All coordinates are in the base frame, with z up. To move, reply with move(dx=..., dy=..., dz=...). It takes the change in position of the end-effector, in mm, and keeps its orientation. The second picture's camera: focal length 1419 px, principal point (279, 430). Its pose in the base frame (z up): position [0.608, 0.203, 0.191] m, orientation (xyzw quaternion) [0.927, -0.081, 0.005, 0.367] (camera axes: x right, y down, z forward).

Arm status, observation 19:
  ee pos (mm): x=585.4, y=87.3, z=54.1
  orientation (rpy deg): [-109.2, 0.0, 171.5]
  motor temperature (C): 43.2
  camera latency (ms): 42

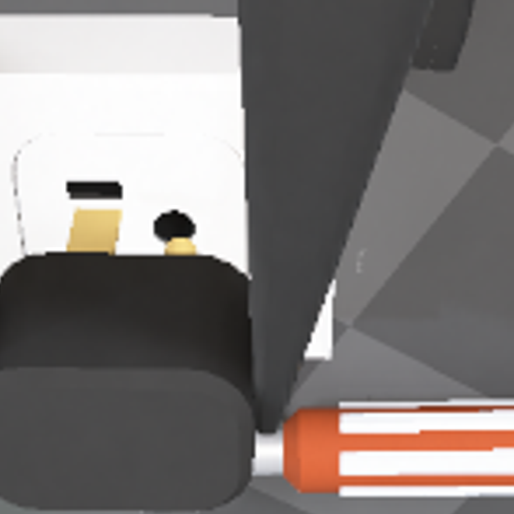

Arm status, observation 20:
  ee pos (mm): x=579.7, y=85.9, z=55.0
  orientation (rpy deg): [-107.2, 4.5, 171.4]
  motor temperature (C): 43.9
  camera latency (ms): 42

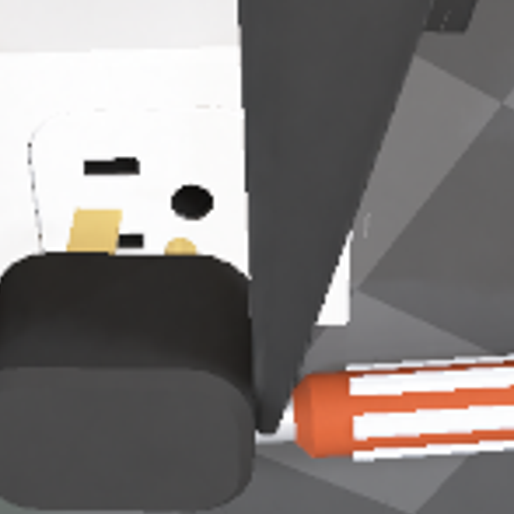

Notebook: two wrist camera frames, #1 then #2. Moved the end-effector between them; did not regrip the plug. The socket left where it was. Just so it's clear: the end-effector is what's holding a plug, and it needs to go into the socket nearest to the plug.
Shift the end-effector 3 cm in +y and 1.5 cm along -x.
move(dx=-15.0, dy=30.0, dz=0.0)
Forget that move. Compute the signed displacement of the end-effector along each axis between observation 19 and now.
x=-5.7, y=-1.4, z=0.9
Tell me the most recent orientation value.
[-107.2, 4.5, 171.4]
